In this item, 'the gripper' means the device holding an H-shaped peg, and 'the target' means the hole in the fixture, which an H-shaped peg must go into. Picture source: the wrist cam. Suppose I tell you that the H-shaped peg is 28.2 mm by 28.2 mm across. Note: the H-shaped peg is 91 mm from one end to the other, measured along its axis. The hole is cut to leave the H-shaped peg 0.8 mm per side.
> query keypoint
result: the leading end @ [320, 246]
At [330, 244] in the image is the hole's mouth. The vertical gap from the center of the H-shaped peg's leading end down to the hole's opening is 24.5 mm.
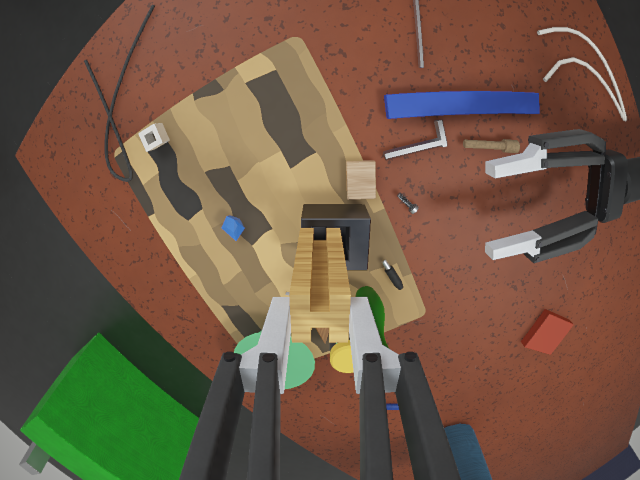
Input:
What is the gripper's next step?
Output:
Shift the H-shaped peg 8.1 mm right and 9.6 mm to the far side. Then slide it straight in.
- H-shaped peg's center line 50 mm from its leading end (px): [320, 279]
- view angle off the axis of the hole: 24 deg
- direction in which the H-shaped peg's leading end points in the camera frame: [0.00, -0.37, 0.93]
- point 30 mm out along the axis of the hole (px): [331, 261]
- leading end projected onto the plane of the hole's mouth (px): [320, 233]
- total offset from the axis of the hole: 12.6 mm
